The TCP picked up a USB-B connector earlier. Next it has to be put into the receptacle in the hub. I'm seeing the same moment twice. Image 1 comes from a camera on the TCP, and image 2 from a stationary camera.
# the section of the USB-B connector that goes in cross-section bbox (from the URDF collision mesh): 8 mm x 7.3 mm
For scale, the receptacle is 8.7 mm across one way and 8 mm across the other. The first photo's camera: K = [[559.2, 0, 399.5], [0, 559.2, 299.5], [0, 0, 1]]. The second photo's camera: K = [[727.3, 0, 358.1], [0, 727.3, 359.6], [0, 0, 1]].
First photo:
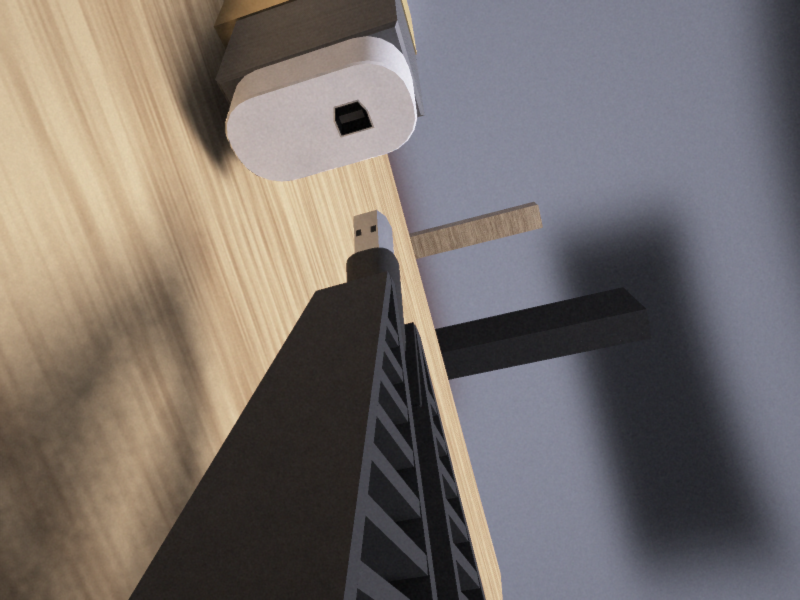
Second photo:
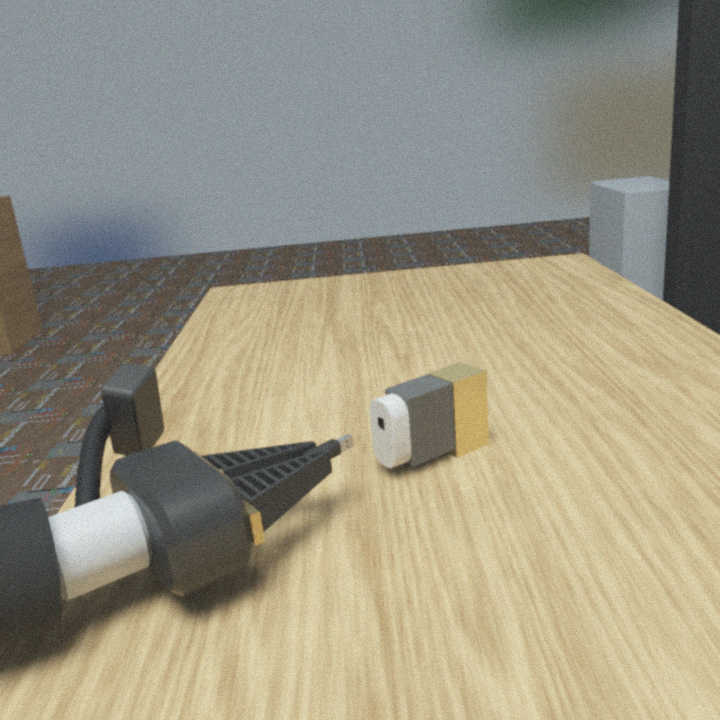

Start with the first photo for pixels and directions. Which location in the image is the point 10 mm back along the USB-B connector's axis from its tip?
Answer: [372, 255]
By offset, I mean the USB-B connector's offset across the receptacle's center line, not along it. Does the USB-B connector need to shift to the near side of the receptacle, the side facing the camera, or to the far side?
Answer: near
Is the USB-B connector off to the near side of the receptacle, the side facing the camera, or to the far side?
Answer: far
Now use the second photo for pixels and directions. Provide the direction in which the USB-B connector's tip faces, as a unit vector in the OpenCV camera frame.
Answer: [0.73, -0.31, 0.61]
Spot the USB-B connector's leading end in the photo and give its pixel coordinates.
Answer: [350, 439]
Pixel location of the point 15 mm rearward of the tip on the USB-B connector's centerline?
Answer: [333, 448]
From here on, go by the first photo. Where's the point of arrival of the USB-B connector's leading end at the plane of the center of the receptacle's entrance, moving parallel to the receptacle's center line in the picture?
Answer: [369, 145]
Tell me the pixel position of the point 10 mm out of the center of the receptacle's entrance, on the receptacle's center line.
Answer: [351, 139]
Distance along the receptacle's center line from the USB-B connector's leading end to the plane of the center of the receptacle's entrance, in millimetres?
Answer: 32.3 mm
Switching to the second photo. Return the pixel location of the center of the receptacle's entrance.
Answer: [381, 423]
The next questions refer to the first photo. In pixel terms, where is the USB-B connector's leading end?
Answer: [370, 222]
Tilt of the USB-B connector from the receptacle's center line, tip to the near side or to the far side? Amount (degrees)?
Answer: near side, 8°
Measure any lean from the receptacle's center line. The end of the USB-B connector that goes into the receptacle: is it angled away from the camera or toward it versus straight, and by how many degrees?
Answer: Toward the camera, 8°
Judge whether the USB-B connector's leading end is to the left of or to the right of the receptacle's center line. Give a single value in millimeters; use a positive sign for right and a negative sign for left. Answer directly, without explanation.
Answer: 4.6
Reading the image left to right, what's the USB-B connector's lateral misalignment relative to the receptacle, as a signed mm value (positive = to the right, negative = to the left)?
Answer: +4.6 mm
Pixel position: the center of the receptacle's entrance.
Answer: [351, 118]
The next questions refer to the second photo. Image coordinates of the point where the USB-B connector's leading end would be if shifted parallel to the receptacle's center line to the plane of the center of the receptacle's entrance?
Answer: [388, 424]
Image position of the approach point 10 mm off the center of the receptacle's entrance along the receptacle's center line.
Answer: [369, 427]
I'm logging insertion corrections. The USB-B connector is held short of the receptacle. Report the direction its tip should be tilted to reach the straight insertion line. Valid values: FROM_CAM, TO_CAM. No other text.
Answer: TO_CAM
